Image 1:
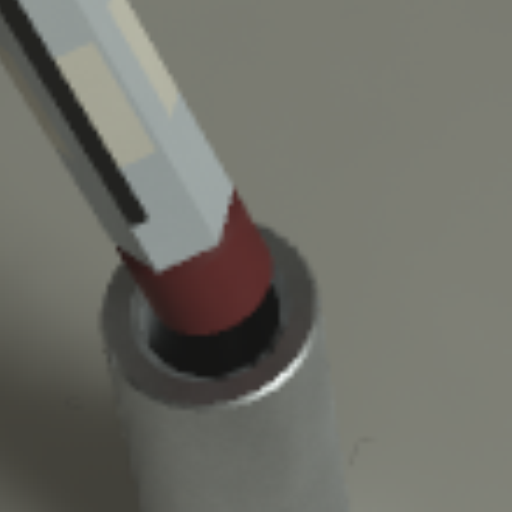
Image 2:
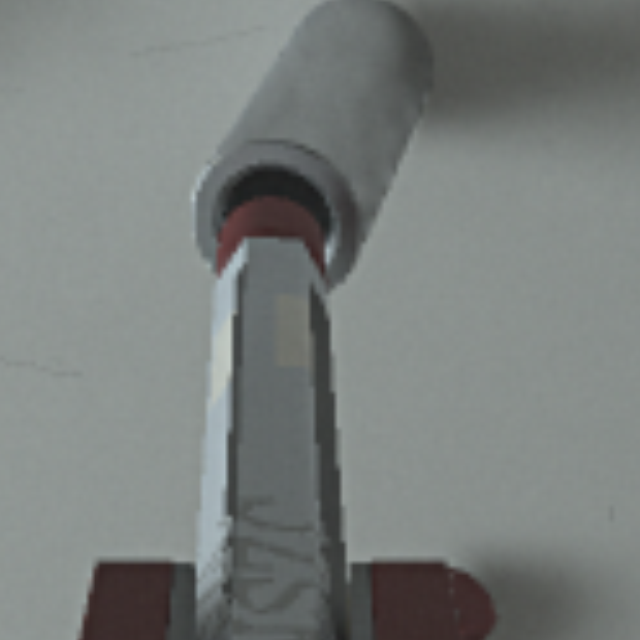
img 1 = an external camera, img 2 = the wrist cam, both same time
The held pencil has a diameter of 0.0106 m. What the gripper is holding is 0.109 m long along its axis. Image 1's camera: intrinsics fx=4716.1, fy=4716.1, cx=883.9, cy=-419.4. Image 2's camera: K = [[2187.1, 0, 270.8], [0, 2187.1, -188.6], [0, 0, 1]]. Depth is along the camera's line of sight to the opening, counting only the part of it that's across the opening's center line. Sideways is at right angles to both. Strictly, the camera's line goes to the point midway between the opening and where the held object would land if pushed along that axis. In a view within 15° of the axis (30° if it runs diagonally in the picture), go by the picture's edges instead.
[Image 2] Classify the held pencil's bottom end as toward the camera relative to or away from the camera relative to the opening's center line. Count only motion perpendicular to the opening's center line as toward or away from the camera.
Away

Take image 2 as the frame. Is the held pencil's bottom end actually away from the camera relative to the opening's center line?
Yes

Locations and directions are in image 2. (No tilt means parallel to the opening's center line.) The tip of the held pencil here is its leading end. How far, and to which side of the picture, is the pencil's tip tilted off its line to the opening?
9° to the left

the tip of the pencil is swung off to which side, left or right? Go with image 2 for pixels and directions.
left

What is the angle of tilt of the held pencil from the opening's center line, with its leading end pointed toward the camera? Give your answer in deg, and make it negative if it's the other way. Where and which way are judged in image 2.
-10
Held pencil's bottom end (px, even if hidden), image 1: [214, 284]
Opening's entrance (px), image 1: [210, 309]
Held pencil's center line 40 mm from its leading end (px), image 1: [53, 13]
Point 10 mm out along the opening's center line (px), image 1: [199, 251]
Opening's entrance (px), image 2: [275, 224]
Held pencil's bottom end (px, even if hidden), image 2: [271, 244]
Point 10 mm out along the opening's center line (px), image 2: [252, 266]
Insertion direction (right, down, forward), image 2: [0.22, -0.23, 0.95]
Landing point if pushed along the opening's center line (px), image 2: [277, 233]
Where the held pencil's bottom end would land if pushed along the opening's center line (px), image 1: [216, 299]

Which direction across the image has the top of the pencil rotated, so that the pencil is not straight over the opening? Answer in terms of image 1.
Left
